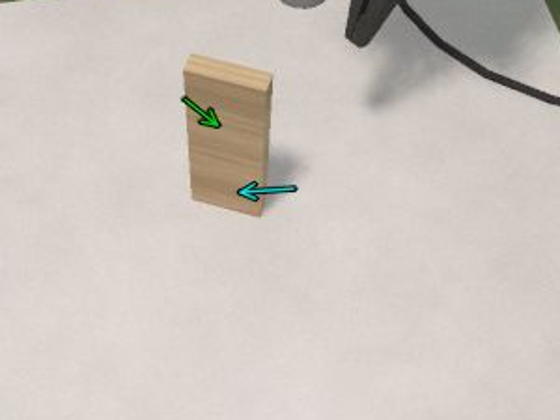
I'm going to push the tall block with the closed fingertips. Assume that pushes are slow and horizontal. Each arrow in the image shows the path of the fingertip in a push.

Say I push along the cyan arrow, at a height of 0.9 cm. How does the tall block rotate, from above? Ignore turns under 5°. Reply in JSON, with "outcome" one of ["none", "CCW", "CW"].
{"outcome": "CW"}
